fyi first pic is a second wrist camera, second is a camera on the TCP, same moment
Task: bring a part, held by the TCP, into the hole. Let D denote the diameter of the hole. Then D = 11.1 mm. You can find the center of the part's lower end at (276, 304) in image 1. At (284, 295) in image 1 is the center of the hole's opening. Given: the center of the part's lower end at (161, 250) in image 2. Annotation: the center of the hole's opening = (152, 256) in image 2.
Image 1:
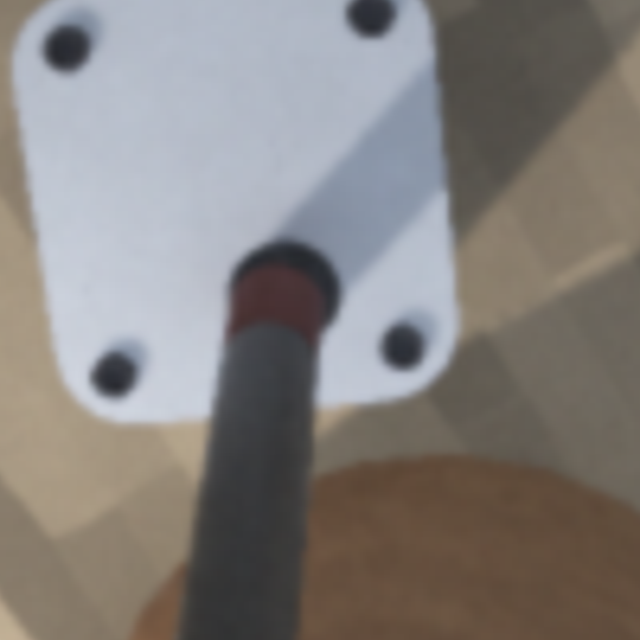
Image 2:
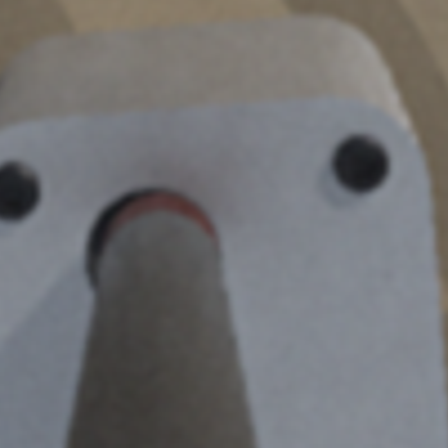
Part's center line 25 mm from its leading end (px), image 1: (261, 426)
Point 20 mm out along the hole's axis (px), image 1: (275, 356)
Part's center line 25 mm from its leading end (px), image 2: (161, 298)
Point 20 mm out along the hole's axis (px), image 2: (147, 340)
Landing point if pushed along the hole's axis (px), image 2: (161, 248)
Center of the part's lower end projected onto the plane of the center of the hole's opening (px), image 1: (277, 302)

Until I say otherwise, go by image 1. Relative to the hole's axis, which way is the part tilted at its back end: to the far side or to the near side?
Far side

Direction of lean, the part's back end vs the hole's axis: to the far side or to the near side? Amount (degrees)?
9 degrees to the far side

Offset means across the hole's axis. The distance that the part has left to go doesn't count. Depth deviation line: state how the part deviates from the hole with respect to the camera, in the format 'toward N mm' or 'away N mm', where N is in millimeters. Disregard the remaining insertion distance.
away 1 mm
